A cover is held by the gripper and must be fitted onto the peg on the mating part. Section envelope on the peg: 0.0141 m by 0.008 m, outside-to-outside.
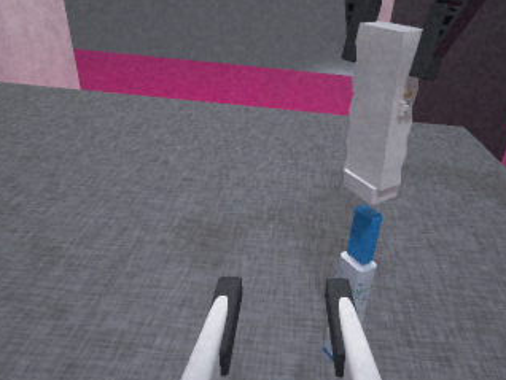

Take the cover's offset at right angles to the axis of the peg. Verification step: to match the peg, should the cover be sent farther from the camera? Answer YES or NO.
YES

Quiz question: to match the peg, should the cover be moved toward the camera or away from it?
Away from it

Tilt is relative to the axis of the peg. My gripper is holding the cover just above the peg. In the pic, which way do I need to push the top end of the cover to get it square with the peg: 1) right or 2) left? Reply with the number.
1

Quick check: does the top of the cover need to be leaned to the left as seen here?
No.

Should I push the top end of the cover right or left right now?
Right

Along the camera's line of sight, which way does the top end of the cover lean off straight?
Toward the camera

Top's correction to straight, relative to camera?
3° away from the camera.

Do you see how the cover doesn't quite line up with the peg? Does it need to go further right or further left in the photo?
It needs to go further right.

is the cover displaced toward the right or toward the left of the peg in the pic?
toward the left

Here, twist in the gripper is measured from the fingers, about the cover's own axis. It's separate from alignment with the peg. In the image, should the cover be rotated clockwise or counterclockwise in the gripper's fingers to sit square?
counterclockwise

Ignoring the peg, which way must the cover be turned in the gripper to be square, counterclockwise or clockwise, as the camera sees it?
It must be turned counterclockwise in the gripper.

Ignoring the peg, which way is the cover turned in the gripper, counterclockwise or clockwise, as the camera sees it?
It's turned clockwise in the gripper.
